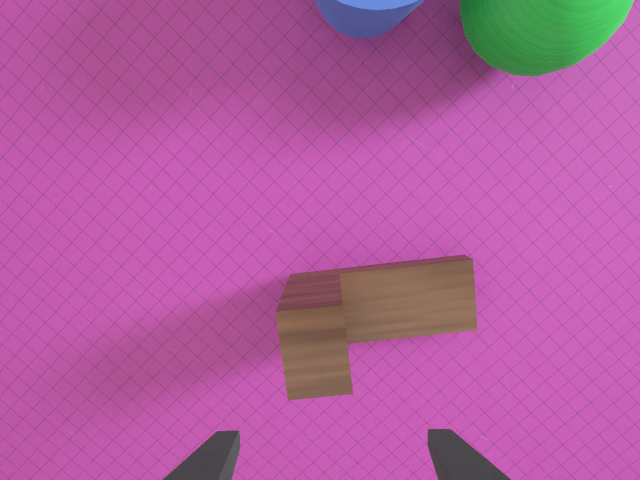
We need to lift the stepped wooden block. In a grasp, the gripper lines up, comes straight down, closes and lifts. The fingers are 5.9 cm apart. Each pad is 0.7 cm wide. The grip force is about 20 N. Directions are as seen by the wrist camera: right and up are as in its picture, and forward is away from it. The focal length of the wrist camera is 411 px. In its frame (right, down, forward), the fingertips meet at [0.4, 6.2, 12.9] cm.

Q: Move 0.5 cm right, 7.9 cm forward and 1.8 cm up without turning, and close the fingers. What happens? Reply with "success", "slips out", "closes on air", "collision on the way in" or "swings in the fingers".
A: success

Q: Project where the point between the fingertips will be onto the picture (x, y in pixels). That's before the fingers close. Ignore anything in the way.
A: [338, 326]

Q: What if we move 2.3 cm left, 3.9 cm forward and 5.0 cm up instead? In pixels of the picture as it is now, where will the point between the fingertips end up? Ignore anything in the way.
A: [274, 270]

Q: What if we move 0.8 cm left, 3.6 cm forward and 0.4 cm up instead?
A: [310, 383]

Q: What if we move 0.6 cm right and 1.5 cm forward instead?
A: [350, 417]

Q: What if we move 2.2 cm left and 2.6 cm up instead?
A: [262, 354]
